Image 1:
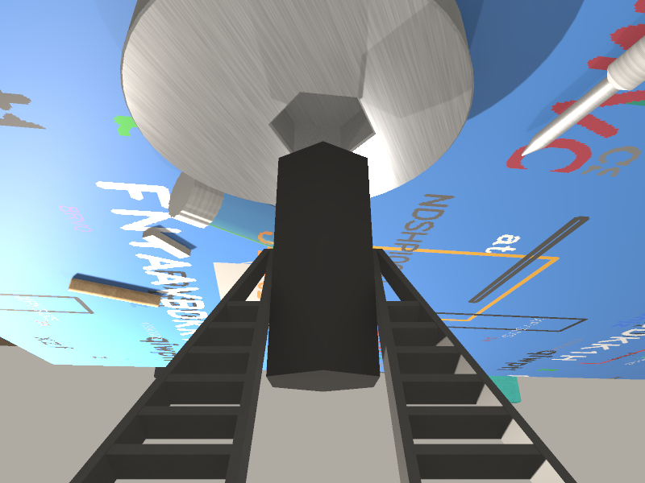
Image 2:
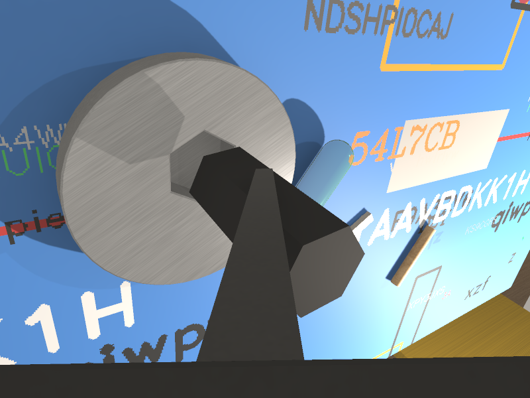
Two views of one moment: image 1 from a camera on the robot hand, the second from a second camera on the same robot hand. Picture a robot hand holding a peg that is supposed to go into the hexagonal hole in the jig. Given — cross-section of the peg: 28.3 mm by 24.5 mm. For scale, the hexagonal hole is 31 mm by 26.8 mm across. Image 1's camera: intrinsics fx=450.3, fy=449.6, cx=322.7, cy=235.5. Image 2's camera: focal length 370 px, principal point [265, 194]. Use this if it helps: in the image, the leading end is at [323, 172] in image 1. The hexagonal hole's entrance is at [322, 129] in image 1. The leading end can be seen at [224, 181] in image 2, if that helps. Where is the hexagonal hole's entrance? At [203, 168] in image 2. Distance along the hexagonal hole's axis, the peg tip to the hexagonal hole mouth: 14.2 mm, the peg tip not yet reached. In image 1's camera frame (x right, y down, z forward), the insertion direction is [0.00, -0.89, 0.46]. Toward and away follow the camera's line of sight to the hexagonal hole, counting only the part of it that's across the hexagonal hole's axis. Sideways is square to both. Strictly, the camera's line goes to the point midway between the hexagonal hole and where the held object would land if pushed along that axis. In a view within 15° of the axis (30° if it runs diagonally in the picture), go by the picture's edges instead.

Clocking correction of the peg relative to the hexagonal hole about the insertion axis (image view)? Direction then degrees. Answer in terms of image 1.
CCW 22 deg
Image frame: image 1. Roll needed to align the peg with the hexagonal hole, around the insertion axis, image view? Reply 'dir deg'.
ccw 22
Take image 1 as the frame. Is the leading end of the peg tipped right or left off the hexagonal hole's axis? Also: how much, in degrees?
0°
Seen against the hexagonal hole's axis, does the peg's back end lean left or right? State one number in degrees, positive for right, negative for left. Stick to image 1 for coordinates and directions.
0
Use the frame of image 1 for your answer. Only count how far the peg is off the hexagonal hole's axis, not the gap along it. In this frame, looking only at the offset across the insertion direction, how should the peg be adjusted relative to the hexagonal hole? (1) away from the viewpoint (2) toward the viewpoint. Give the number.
2
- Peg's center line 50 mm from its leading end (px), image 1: [323, 345]
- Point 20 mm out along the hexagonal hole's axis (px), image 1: [322, 185]
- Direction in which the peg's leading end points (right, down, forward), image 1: [0.00, -0.89, 0.46]
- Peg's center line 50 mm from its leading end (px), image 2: [304, 255]
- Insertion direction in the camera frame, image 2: [-0.52, -0.43, 0.74]
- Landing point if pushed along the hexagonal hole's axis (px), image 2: [209, 167]
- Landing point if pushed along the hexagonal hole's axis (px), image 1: [323, 134]
